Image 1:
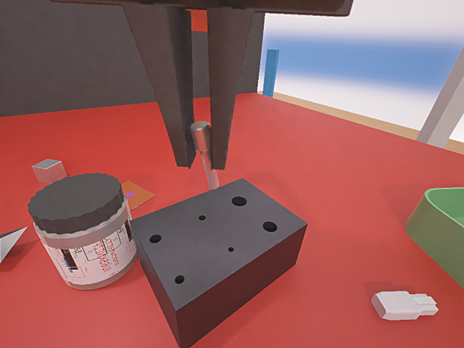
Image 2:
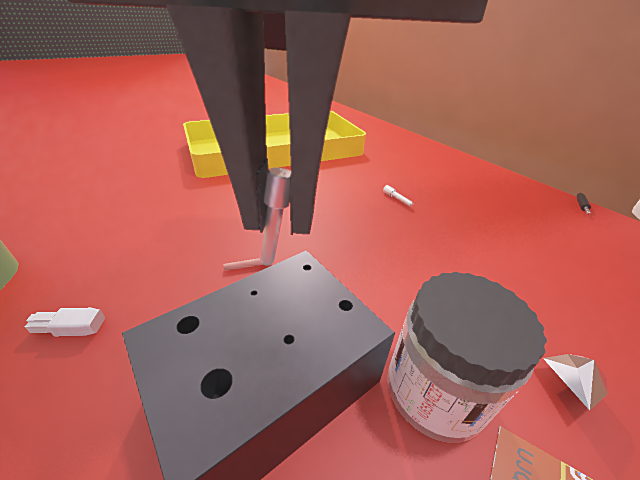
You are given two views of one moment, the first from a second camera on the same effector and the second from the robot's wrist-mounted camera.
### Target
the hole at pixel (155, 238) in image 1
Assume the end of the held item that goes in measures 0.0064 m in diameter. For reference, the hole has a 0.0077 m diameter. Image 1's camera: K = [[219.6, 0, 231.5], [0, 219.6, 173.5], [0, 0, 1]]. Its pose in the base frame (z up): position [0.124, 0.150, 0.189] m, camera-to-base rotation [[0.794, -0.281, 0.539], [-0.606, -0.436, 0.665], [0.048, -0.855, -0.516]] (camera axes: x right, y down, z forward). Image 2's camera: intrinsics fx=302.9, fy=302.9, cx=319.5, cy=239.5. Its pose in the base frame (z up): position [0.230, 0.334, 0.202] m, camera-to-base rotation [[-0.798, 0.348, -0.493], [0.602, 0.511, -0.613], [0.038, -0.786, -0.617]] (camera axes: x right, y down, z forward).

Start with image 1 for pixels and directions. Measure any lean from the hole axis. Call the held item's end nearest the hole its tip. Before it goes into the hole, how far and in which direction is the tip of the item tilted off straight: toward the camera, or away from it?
3.6° away from the camera

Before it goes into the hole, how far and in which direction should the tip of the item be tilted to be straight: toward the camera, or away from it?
3.6° toward the camera

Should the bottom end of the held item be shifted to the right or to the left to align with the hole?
left

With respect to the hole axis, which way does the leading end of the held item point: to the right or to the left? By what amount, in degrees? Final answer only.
11.9° right
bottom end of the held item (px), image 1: [214, 188]
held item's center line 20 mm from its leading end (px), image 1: [208, 161]
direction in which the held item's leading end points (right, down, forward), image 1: [0.14, 0.79, 0.60]
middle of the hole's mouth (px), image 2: [345, 305]
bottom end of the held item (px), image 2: [266, 263]
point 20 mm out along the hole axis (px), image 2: [349, 279]
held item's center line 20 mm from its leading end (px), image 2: [272, 225]
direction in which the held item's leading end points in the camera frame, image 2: [-0.22, 0.83, 0.51]
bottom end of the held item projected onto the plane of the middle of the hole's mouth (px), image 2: [271, 316]
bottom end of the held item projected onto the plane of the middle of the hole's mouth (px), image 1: [214, 230]
